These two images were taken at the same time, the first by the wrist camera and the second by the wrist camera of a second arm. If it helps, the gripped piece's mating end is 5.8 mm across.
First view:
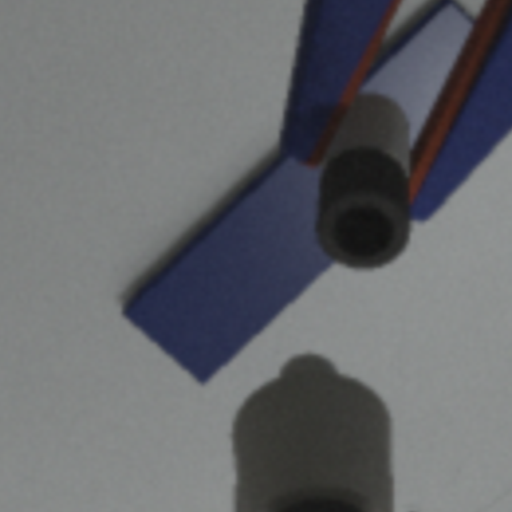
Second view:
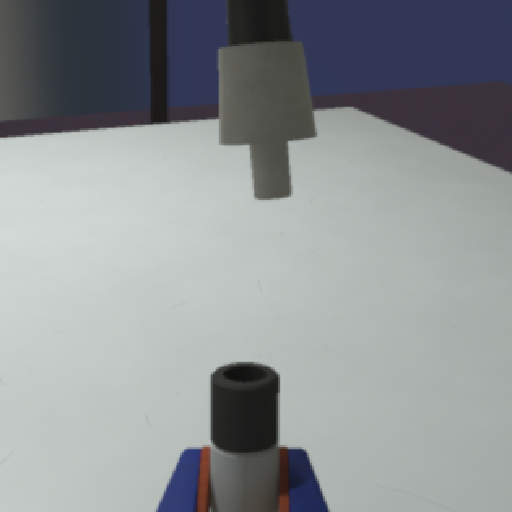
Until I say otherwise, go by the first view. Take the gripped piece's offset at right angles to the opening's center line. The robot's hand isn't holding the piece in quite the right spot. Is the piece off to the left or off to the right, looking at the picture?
It's off to the left.
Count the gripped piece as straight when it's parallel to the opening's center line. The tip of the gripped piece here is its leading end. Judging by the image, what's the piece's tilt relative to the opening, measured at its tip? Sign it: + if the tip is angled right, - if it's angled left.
-5°
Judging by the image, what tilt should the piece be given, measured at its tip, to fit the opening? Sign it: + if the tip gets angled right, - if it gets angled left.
5°
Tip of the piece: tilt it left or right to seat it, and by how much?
Right by 5°
